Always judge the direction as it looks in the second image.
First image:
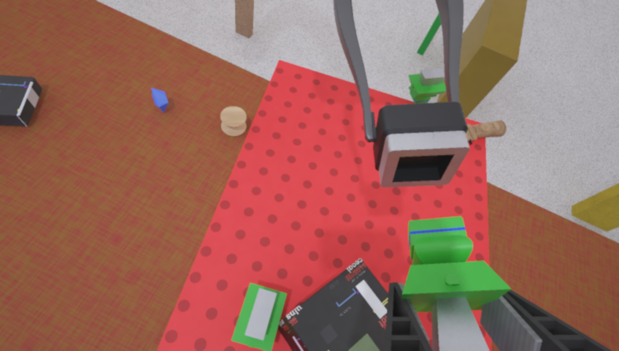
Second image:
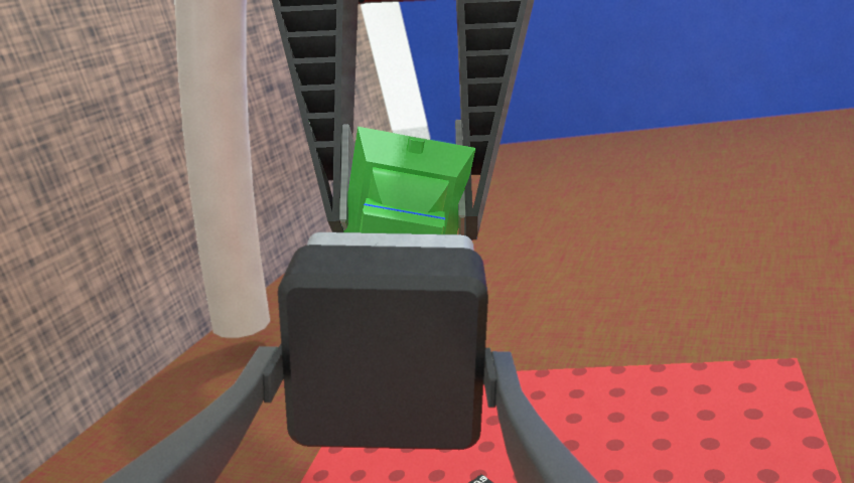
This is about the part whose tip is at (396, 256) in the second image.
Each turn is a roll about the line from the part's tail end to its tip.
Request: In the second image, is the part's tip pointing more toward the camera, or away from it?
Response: toward

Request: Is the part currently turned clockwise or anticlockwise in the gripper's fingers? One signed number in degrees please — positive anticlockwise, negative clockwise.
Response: -12.9
